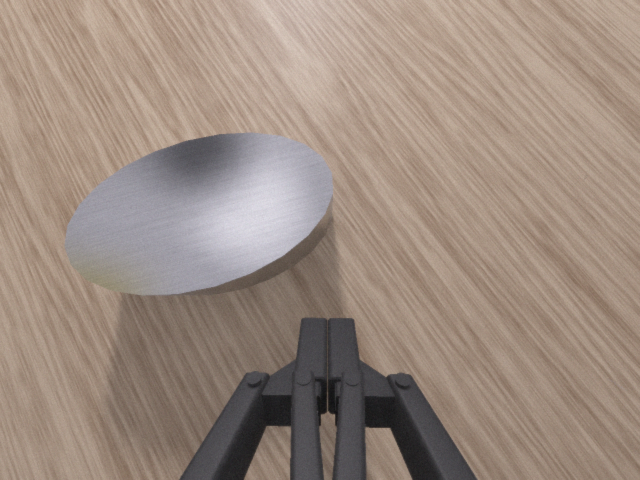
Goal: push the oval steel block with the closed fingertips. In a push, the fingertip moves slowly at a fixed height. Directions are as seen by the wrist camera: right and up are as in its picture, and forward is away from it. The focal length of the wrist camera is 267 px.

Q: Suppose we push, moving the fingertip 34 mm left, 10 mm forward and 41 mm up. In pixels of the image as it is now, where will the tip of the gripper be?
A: (252, 235)

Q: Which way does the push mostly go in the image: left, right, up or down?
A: up

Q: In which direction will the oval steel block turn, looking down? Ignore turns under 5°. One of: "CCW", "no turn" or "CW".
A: CCW

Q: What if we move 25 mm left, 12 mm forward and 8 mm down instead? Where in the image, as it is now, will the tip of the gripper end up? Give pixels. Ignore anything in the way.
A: (273, 342)

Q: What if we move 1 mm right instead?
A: (330, 333)
